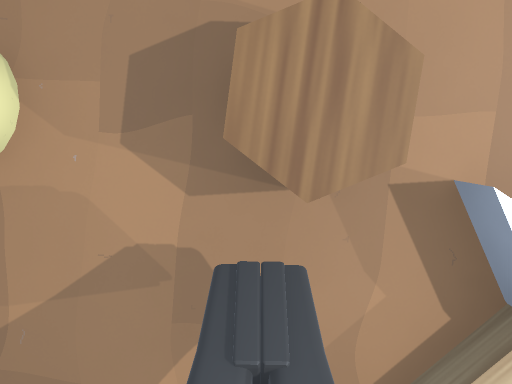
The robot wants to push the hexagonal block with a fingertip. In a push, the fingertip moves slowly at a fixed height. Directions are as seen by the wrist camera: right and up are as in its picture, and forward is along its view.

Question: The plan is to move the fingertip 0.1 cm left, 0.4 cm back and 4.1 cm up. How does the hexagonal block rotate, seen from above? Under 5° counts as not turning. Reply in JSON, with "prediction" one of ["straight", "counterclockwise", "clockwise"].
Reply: {"prediction": "clockwise"}

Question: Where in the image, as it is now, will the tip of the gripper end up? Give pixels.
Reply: (254, 127)

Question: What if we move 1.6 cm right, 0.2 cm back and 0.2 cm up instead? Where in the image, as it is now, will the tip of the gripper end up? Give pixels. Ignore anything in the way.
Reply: (324, 288)

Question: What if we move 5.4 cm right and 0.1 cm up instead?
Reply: (476, 294)

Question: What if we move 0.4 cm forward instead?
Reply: (259, 293)
